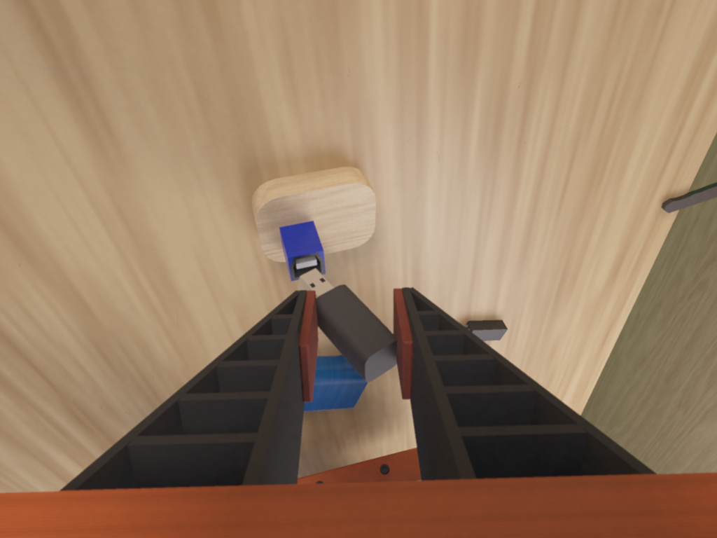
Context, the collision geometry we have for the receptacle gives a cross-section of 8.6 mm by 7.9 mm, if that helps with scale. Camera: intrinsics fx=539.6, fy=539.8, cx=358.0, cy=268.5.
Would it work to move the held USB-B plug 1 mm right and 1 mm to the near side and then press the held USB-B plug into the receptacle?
Not yet. Swing the held USB-B plug's rear end 20° left, pivoting on its tip. Then make that move, and slide it straight in.

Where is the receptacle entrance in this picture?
(307, 266)

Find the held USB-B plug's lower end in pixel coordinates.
(308, 279)

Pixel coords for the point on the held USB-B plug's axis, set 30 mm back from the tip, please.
(366, 343)

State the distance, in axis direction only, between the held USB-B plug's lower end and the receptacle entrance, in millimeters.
4 mm

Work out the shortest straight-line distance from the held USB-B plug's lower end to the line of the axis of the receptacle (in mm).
2 mm

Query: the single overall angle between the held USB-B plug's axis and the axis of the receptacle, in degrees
20°
